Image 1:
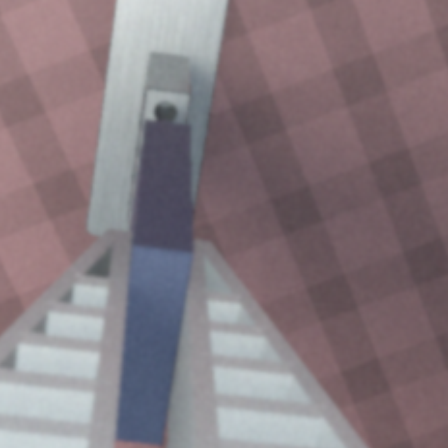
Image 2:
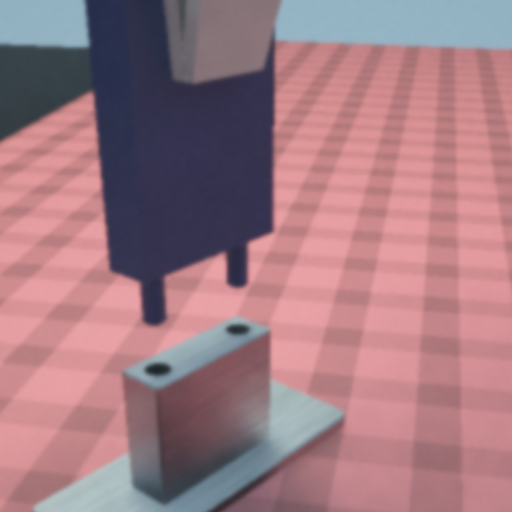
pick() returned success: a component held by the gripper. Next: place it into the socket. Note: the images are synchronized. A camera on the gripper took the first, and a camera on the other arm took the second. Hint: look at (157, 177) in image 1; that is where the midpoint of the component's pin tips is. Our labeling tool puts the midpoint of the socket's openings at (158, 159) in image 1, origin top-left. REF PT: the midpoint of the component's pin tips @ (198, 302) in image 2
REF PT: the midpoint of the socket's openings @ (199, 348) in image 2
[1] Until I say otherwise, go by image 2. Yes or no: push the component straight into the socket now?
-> Yes. It's lined up and straight, so slide it straight in.
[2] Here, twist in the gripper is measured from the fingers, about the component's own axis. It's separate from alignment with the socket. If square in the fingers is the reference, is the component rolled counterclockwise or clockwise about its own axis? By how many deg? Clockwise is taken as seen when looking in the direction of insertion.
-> 0°
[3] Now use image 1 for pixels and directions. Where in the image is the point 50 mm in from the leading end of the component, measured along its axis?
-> (151, 298)
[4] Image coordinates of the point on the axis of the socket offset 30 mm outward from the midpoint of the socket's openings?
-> (155, 219)
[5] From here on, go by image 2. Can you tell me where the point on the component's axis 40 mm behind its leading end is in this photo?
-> (189, 92)
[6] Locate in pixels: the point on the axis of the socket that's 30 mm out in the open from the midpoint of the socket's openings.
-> (194, 204)
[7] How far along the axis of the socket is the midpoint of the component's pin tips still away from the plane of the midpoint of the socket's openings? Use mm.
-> 10.1 mm
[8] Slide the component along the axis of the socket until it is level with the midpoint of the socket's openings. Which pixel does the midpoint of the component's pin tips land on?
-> (199, 348)
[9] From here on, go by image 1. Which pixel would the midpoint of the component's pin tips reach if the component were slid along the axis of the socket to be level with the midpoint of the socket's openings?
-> (158, 159)
